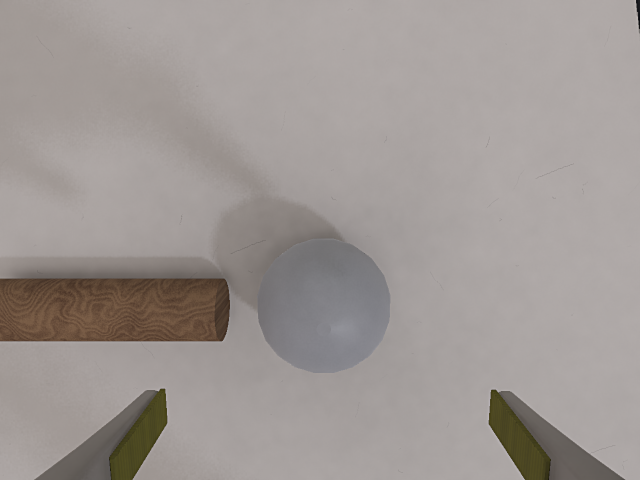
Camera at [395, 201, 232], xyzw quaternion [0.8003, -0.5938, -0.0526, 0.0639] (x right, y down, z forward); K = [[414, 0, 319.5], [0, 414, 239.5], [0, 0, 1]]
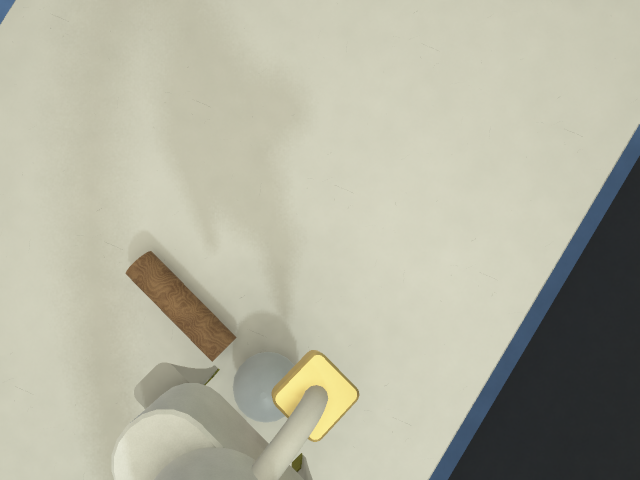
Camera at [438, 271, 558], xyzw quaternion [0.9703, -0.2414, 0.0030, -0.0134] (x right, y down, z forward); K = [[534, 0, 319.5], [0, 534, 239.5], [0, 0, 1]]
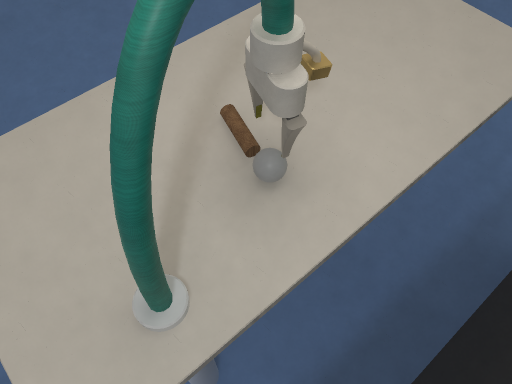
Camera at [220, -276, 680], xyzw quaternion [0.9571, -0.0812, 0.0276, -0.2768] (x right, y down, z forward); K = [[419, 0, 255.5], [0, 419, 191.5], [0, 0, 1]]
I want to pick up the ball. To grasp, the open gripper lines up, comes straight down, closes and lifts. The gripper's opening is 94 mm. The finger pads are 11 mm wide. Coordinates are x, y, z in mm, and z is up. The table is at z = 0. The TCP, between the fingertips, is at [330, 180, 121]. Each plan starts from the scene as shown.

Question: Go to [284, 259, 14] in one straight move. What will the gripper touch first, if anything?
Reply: The ball

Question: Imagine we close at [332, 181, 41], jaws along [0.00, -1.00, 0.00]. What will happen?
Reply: It's held firmly, and lifts cleanly.

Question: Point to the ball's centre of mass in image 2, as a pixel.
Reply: [267, 386]
